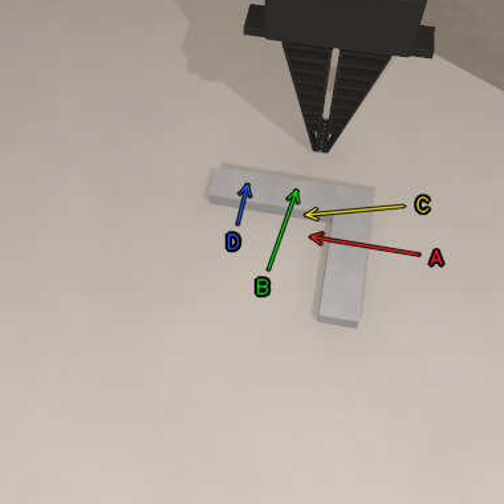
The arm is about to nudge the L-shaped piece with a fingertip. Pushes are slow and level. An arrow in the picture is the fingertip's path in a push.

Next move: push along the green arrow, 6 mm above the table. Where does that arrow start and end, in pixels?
From (268, 269) to (296, 190)

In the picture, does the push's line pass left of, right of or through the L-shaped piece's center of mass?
Left of it

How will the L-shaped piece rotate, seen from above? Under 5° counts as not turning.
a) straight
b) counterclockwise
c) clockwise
c
